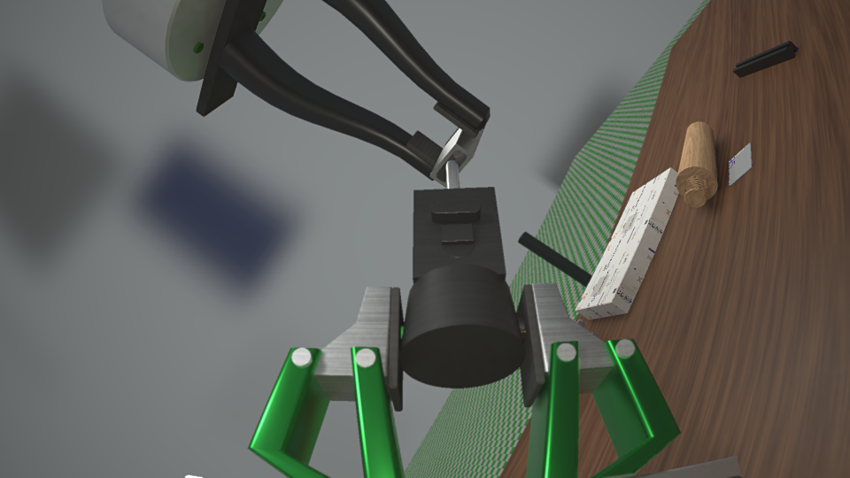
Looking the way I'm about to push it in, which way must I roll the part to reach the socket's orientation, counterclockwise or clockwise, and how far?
Clockwise, 33°.

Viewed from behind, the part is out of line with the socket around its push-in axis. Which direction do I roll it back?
Clockwise

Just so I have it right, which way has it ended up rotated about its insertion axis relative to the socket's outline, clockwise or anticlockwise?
Anticlockwise

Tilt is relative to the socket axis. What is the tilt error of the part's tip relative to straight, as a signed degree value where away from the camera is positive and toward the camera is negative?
-4°

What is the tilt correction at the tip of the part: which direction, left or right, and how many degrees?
Right, 18°

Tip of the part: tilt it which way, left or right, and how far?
18° to the right

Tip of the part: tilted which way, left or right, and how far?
18° to the left

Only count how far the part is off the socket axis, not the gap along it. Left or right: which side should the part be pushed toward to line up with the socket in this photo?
left

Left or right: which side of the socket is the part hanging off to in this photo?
right

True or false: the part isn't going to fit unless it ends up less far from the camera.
False
